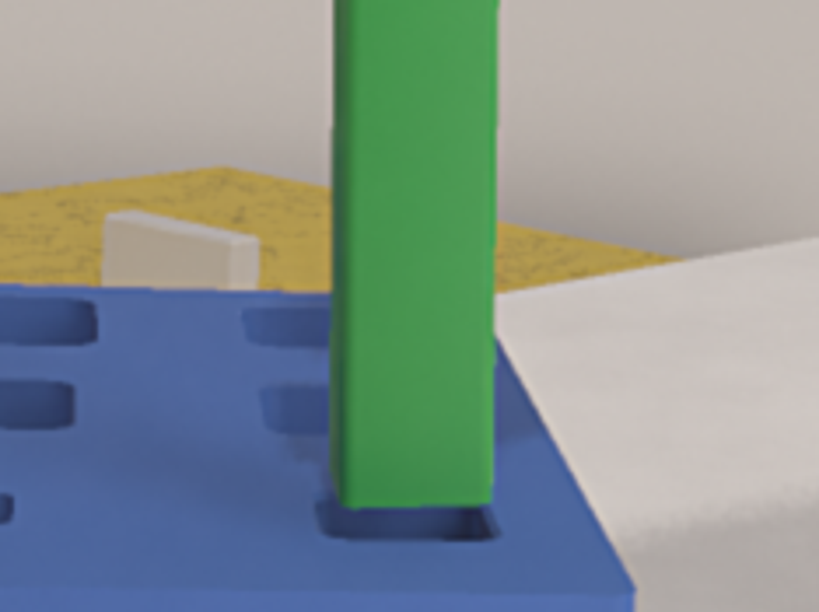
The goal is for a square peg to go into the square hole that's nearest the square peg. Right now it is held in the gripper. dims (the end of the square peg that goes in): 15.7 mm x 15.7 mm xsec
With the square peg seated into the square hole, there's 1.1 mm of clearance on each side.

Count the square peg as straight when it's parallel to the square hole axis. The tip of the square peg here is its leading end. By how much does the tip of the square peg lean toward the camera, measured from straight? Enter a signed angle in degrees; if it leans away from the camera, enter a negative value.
-2°
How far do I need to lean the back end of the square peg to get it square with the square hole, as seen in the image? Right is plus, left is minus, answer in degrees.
2°
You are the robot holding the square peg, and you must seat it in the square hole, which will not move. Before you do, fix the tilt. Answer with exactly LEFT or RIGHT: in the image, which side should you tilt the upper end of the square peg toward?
RIGHT
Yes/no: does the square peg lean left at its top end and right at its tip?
yes
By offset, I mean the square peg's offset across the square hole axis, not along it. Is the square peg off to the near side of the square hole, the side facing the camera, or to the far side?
near
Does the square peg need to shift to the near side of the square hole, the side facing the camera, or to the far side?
far
